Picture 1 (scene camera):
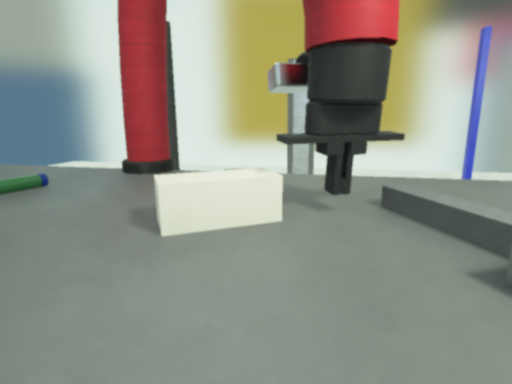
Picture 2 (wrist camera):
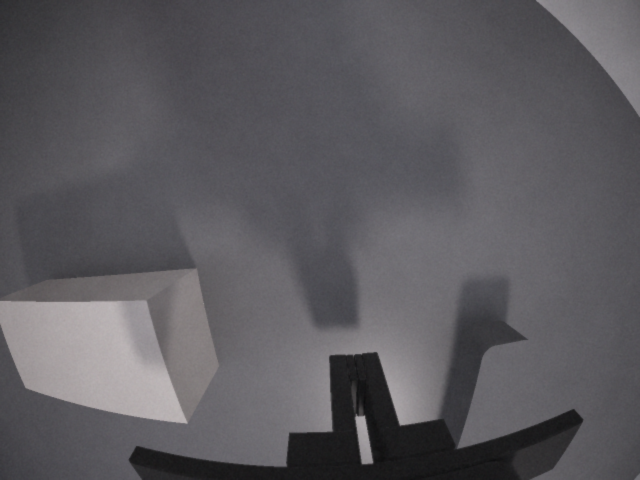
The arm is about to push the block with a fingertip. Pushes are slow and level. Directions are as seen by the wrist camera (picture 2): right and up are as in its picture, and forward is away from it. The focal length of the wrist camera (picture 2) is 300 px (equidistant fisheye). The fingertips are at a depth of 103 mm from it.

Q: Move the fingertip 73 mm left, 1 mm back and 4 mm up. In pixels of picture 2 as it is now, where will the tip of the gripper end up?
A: (166, 354)

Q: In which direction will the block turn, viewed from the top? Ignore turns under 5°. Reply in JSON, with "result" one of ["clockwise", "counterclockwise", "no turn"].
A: {"result": "no turn"}

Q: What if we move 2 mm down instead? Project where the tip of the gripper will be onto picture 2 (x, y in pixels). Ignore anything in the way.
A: (353, 377)

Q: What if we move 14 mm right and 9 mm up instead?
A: (391, 348)
